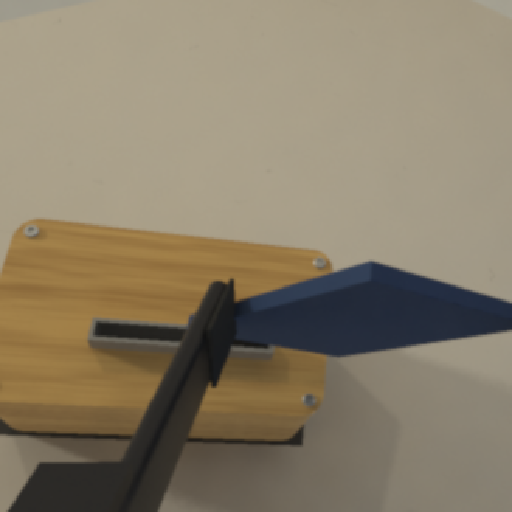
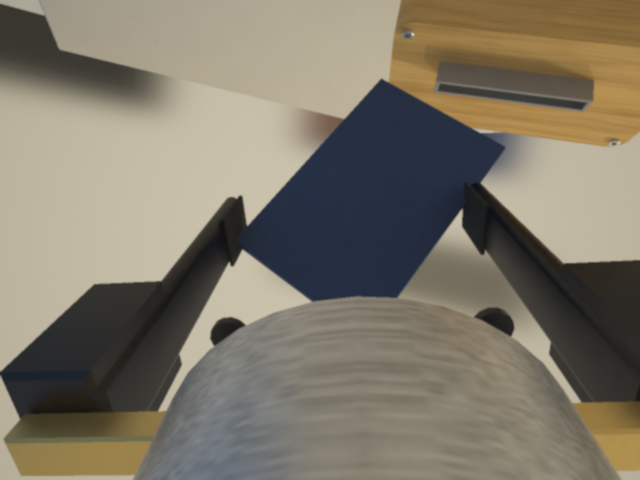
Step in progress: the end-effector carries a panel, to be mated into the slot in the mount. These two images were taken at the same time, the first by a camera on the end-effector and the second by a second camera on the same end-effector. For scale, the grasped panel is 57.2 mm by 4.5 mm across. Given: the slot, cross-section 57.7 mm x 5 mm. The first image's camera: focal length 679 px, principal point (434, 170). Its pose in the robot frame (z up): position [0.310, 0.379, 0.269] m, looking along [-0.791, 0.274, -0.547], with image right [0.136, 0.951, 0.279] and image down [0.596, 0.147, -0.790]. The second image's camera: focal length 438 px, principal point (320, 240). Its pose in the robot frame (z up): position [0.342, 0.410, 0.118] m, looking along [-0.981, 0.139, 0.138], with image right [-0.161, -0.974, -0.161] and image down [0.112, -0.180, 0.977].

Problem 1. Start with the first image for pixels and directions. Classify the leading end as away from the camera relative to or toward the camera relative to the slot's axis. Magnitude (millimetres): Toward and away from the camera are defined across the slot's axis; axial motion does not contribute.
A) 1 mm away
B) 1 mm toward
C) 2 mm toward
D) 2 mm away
B

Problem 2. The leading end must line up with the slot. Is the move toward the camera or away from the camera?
Away

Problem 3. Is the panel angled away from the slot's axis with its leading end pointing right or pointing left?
Left

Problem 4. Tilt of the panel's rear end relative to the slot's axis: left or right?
Right

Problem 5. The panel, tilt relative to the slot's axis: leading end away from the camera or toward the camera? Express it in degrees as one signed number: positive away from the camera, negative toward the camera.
5

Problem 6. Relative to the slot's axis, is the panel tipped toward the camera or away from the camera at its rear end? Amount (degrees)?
Toward, 5 degrees

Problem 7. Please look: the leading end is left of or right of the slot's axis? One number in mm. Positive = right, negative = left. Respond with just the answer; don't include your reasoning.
27

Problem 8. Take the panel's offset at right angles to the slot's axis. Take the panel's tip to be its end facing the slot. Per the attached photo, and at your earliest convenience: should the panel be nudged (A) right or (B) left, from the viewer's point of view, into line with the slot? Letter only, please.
B

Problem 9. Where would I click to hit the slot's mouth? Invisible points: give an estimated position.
(185, 335)

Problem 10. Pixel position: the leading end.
(269, 338)

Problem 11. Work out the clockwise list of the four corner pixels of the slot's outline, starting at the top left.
(96, 321), (271, 335), (270, 349), (92, 336)

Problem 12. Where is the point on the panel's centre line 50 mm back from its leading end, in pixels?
(360, 318)

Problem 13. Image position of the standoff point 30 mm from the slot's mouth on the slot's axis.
(186, 308)

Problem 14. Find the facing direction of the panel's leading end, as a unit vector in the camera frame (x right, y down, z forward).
[-0.68, 0.28, 0.68]

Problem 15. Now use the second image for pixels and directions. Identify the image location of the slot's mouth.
(510, 96)

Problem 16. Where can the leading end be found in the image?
(439, 114)

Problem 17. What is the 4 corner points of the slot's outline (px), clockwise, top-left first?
(439, 83), (587, 102), (581, 109), (437, 91)

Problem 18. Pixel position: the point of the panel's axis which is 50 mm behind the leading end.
(367, 203)

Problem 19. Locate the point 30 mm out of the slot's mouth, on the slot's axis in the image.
(502, 161)

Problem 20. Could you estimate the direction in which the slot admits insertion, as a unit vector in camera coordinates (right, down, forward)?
[0.21, -0.94, 0.28]

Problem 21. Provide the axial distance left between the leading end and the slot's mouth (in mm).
15 mm

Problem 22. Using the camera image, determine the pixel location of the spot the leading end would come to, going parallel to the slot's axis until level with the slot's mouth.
(444, 83)

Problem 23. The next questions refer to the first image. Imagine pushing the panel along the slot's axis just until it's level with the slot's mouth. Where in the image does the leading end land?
(264, 349)
